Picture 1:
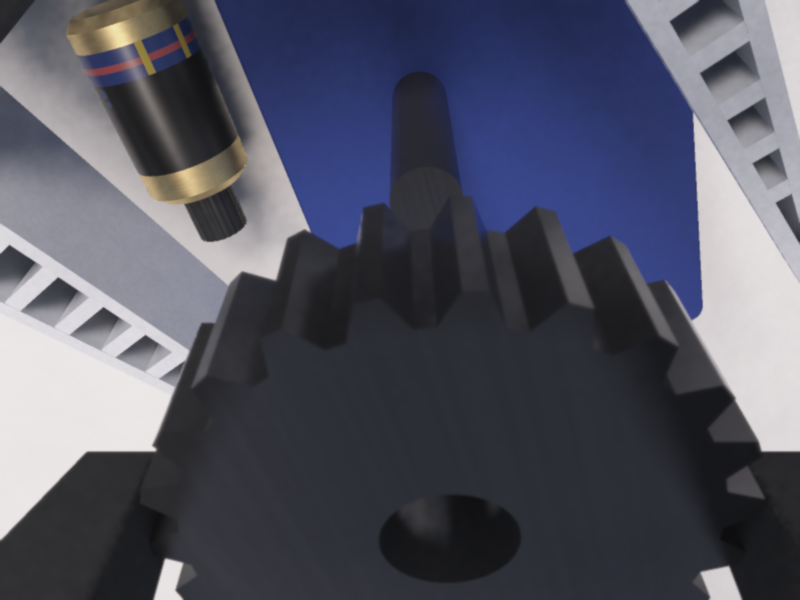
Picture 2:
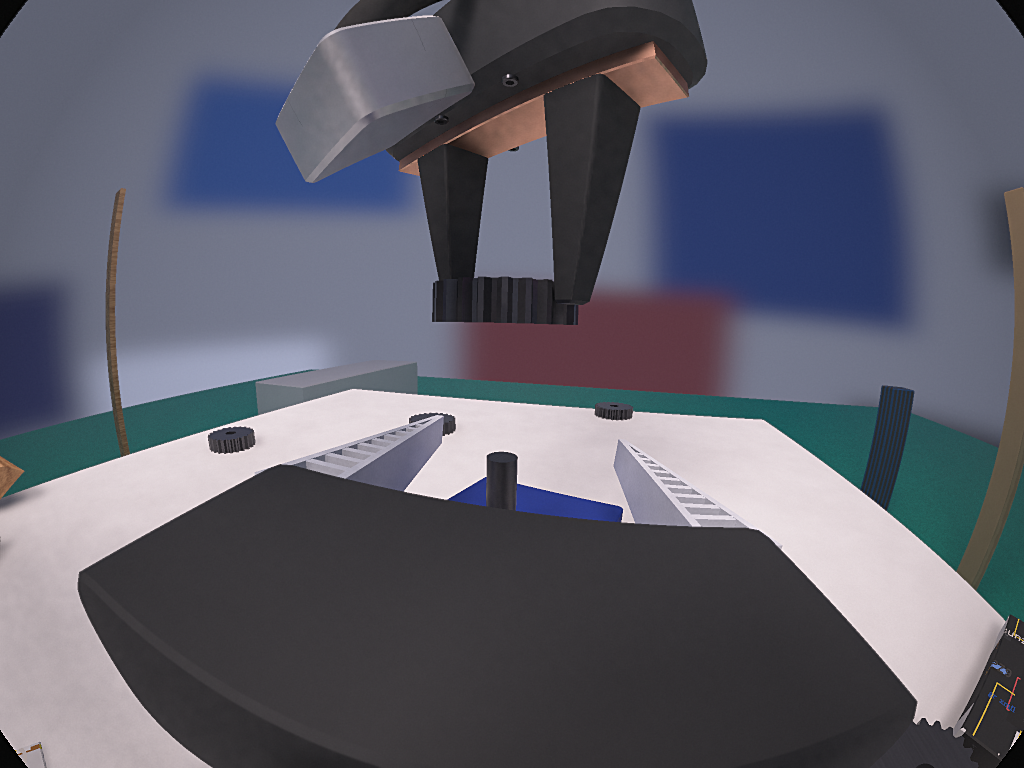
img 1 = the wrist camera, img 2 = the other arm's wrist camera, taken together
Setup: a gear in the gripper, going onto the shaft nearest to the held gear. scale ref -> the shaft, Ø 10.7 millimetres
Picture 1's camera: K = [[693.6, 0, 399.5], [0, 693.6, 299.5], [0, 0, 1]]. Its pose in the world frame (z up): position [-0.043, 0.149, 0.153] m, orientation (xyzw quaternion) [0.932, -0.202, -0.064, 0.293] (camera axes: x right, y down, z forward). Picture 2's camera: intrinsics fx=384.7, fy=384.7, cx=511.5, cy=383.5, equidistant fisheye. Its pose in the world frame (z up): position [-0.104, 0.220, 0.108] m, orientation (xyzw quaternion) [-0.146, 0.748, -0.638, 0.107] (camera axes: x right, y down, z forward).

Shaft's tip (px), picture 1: (426, 201)
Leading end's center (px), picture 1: (441, 426)
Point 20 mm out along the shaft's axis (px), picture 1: (431, 276)
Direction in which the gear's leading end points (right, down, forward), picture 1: [0.00, -0.57, 0.82]
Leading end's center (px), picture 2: (505, 322)
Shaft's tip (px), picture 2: (502, 456)
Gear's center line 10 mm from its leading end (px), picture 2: (505, 291)
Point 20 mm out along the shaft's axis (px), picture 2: (503, 399)
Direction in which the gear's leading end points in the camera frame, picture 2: [-0.03, 0.99, 0.16]
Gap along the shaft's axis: 45.0 mm
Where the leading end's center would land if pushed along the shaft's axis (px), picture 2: (502, 456)
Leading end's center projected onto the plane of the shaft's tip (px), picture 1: (426, 201)
